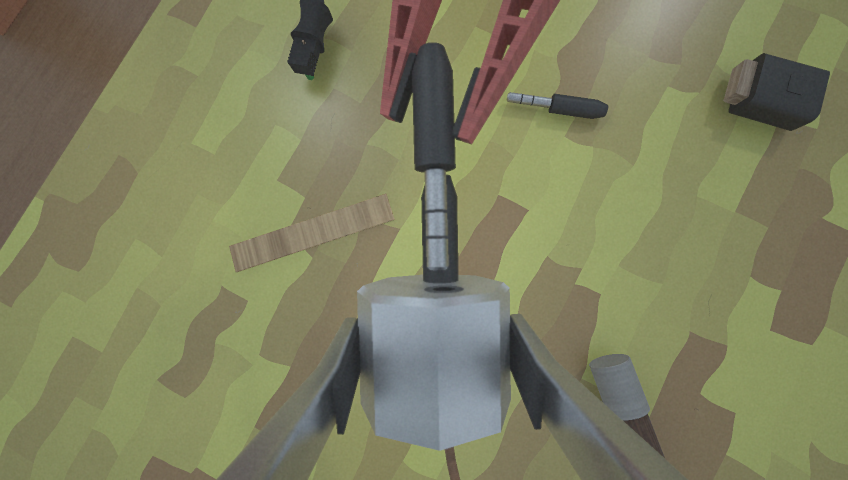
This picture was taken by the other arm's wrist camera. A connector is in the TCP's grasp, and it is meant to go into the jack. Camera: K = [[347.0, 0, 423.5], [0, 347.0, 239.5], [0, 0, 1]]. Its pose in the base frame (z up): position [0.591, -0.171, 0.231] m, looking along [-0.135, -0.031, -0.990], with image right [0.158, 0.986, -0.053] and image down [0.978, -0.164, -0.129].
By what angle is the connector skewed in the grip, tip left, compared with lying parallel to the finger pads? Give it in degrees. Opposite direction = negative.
-23
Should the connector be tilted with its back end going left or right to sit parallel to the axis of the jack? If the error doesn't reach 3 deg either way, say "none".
none
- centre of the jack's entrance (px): (443, 289)
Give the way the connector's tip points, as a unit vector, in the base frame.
[0.99, -0.14, -0.10]
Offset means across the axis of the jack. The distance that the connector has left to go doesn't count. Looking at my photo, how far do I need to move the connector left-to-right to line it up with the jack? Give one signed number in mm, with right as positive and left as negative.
+1.6 mm
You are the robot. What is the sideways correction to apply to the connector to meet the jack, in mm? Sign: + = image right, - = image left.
+1.6 mm
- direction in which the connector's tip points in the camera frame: [0.03, 1.00, -0.03]
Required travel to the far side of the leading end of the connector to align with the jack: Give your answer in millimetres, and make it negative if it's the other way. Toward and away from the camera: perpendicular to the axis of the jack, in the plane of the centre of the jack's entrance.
1.3
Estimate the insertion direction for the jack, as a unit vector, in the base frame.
[0.97, -0.14, -0.17]
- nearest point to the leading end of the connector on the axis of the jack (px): (443, 269)
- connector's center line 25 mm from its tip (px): (435, 185)
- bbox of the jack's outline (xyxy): [432, 287, 455, 291]
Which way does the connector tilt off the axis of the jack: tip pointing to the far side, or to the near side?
near side
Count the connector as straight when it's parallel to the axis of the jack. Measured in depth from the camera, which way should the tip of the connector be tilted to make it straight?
Away from the camera
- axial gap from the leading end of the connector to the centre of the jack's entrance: 6.0 mm
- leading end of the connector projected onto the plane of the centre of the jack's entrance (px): (438, 290)
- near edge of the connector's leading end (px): (437, 270)
